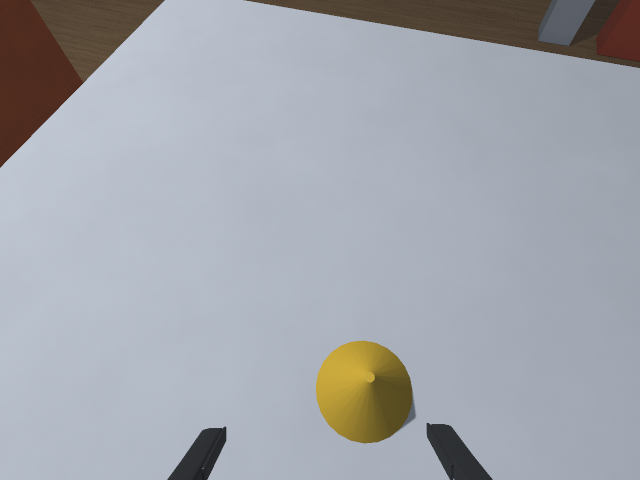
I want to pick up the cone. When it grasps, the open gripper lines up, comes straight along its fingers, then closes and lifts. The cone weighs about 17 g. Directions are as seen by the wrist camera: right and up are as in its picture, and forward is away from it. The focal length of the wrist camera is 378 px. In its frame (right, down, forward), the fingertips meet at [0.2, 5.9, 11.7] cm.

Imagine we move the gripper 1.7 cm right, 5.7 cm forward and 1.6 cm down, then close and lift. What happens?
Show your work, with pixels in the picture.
Open fingertips: [294, 406] and [429, 403]
Their height above the table: 1.0 cm
Way in: clear.
The fingers overlap it by 0.8 cm from their tips.
They meet a corner or a slope.
That's too steep for friction to hold.
Answer: It slips out of the fingers as they lift.

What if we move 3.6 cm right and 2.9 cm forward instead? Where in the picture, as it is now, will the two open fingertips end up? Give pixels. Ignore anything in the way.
[339, 394] and [499, 391]

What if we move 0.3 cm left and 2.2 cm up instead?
[217, 362] and [417, 358]

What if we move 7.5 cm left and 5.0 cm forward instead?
[86, 375] and [225, 372]

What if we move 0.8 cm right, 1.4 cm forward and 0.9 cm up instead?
[258, 386] and [438, 383]

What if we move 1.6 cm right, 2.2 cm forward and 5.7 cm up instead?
[283, 248] and [451, 244]

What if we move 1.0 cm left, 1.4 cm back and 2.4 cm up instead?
[178, 371] and [405, 367]

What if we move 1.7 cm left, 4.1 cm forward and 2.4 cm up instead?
[209, 325] and [357, 322]
